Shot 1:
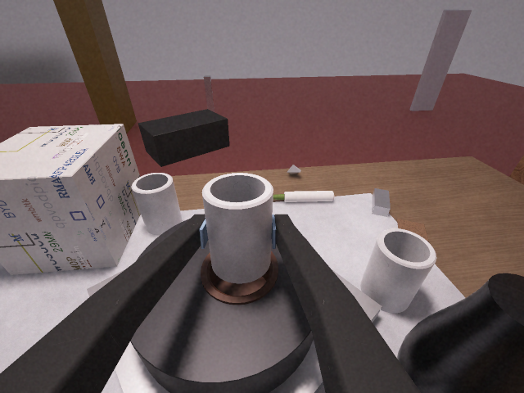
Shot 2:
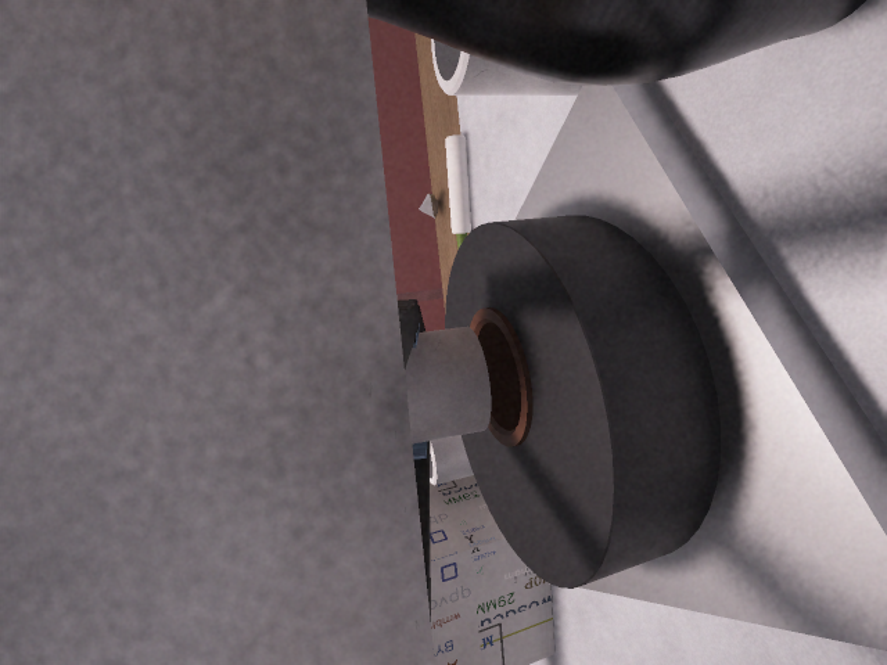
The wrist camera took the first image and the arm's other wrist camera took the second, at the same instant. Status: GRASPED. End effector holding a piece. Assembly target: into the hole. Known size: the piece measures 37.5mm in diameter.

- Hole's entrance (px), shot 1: [239, 267]
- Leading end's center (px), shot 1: [241, 259]
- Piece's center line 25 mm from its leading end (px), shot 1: [239, 228]
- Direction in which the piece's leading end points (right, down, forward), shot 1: [-0.01, 0.85, 0.52]
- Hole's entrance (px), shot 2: [493, 376]
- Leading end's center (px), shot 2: [473, 378]
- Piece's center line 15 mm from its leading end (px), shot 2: [432, 384]
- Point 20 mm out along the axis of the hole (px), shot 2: [441, 387]
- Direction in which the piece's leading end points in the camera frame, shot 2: [0.97, -0.13, 0.21]
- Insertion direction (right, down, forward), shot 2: [0.95, -0.15, 0.28]
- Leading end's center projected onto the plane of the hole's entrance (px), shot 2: [493, 374]
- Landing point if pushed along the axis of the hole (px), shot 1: [241, 267]
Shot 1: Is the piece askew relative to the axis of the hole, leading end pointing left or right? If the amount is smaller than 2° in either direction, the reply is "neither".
neither
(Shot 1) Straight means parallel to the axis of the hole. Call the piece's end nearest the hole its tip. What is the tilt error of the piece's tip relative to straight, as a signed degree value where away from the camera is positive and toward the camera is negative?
-4°
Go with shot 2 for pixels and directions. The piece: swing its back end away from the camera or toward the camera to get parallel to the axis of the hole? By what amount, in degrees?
Toward, 3°
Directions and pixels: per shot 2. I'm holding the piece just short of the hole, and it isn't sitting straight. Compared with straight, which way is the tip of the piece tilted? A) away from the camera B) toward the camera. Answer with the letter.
B
